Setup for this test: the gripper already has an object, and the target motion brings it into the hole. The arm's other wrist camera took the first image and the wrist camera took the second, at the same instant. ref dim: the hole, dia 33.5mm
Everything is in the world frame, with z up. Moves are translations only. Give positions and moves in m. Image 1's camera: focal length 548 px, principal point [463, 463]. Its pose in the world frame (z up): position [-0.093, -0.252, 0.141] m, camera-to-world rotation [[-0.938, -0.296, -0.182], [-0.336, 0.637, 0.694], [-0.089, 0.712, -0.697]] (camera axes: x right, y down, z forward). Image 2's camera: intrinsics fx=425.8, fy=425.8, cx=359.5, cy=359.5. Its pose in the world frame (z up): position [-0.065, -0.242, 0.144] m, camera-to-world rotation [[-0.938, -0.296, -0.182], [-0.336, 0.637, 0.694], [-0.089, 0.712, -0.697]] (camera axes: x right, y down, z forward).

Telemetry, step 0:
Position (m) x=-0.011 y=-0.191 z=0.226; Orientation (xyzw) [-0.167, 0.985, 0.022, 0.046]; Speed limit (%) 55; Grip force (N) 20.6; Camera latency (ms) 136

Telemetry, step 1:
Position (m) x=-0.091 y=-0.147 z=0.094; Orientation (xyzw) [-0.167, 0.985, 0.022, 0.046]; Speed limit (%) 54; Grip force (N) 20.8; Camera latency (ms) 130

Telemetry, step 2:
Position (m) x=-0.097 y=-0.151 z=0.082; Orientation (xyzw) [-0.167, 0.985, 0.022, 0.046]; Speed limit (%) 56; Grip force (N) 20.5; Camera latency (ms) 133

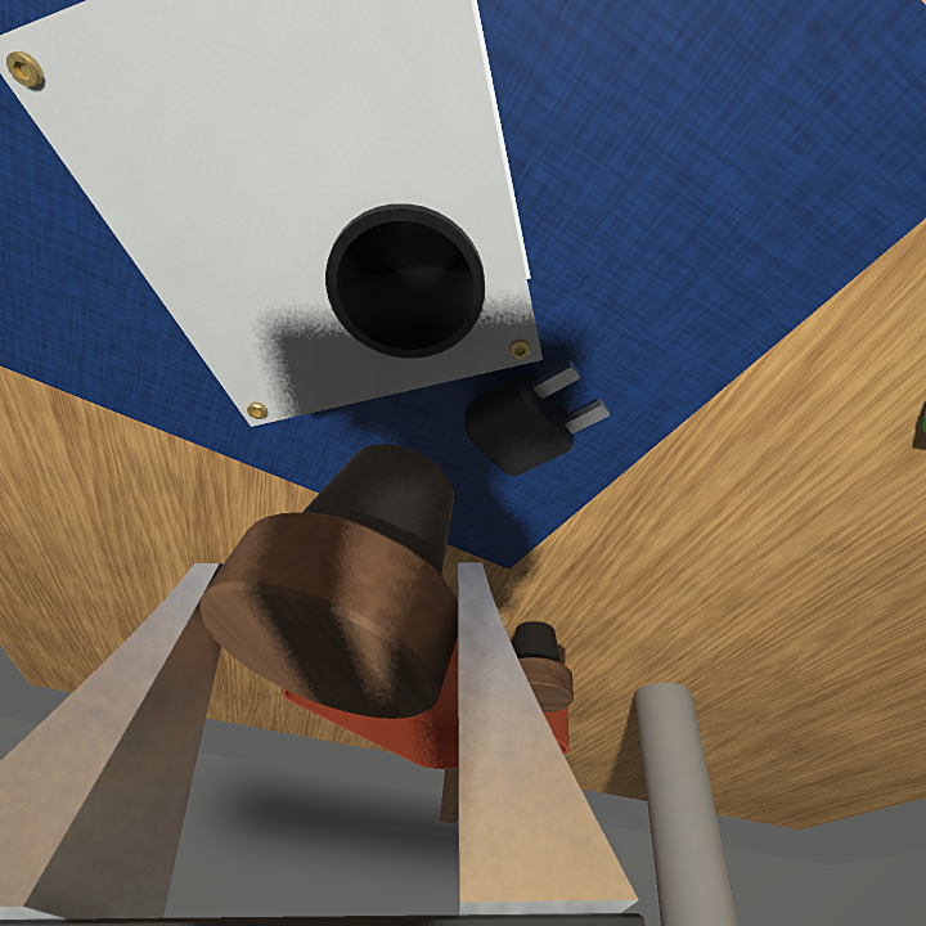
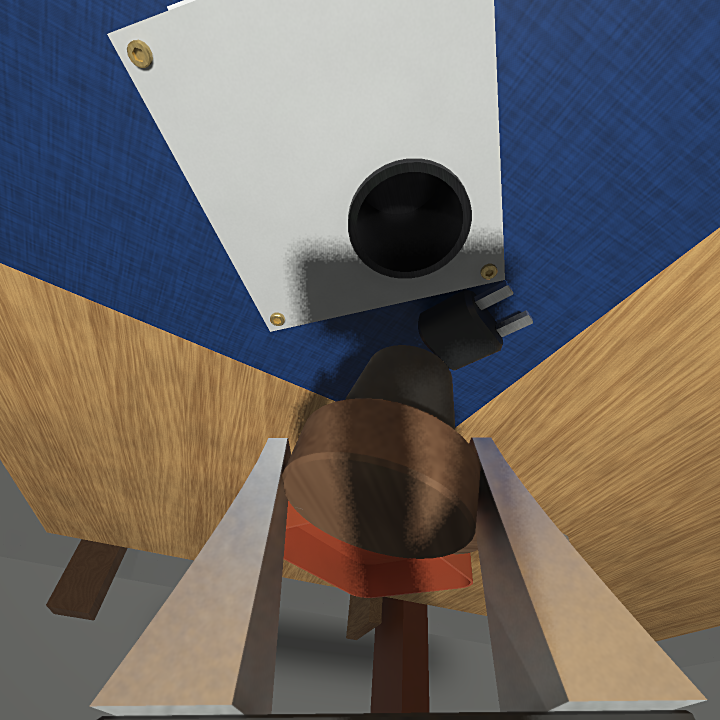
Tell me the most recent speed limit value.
56%
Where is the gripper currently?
x=-0.097 y=-0.151 z=0.082
